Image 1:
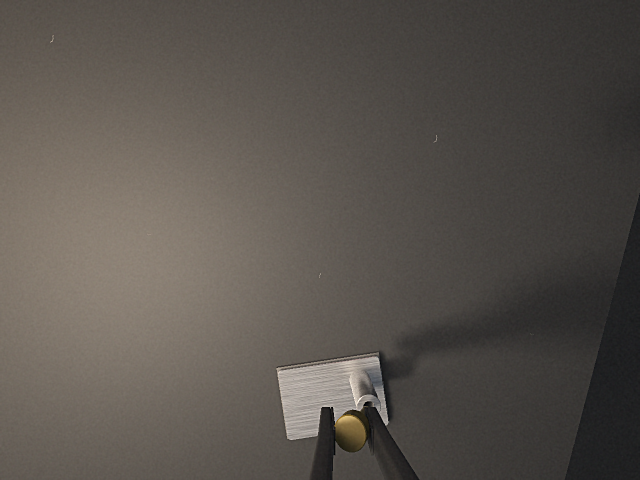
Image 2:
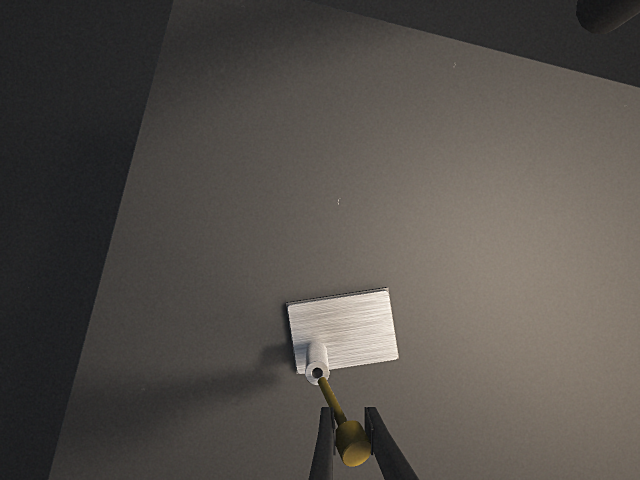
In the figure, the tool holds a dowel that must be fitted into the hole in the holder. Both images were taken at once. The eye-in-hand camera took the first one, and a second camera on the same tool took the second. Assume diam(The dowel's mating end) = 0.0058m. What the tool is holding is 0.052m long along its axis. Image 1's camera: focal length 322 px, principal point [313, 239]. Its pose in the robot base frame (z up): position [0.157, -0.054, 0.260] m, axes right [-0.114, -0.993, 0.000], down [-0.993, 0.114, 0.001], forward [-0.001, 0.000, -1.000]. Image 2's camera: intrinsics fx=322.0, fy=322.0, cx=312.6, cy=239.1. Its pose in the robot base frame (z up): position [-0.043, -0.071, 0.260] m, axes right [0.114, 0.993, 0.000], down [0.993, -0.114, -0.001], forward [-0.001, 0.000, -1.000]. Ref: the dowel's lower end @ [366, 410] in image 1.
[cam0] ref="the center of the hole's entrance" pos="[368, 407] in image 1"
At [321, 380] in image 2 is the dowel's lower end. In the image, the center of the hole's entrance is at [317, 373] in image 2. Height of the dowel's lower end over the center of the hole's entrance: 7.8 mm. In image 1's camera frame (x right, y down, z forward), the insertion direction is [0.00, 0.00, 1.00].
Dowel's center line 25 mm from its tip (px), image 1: [359, 420]
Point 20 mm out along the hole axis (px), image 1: [374, 424]
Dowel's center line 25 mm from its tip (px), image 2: [336, 411]
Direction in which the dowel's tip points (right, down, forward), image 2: [-0.31, -0.28, 0.91]
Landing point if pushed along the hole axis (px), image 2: [321, 375]
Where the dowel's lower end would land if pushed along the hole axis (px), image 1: [364, 404]
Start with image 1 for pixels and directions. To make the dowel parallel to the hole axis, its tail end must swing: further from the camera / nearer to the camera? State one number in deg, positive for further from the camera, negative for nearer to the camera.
21
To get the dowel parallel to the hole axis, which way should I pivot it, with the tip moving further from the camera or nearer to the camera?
Nearer
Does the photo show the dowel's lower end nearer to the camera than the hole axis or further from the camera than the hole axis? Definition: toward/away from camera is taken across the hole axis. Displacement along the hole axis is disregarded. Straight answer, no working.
Nearer
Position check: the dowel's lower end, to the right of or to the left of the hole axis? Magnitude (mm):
Left, 2 mm
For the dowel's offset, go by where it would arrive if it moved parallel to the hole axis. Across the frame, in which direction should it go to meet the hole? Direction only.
right
